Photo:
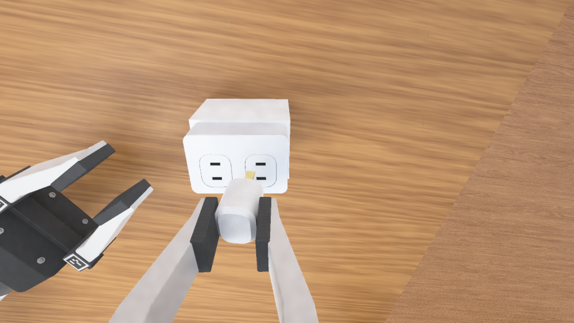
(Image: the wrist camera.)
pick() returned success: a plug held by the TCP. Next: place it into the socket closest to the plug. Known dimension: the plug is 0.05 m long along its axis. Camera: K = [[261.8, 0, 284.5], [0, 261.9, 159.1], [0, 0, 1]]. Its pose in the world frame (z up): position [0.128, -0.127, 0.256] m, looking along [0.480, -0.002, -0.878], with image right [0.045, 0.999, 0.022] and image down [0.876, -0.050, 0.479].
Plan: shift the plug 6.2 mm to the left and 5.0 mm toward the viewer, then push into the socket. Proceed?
No. That move goes the wrong way. Tilt the plug's back end 6 deg to the right and 5 deg toward the viewer, pivoting on its tip. Shift the plug 6.2 mm to the right and 5.0 mm toward the viewer. Then guide it straight in.

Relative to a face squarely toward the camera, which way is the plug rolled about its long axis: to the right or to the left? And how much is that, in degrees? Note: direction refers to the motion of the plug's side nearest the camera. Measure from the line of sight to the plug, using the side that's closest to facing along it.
left, 18 deg

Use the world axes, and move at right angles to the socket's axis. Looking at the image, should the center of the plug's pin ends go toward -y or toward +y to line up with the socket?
+y

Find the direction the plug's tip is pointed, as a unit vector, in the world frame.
[-0.07, 0.12, -0.99]

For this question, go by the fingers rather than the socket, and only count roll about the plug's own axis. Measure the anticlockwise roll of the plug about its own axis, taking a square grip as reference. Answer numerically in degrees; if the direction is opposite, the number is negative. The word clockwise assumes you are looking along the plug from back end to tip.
0

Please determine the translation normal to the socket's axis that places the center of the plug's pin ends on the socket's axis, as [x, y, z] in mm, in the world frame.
[-3.6, 7.1, 0.0]

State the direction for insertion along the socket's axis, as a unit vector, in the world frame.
[0.00, 0.00, -1.00]

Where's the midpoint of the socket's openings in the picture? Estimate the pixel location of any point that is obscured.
(260, 171)

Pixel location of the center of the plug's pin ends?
(251, 178)

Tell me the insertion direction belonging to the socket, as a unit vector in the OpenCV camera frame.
[-0.02, -0.48, 0.88]

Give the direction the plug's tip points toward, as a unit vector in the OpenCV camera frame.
[0.09, -0.54, 0.84]

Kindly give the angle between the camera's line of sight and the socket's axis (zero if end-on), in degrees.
31 deg

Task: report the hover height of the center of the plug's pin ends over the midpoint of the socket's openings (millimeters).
3.6 mm

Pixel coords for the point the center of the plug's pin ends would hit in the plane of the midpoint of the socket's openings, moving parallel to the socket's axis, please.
(252, 175)
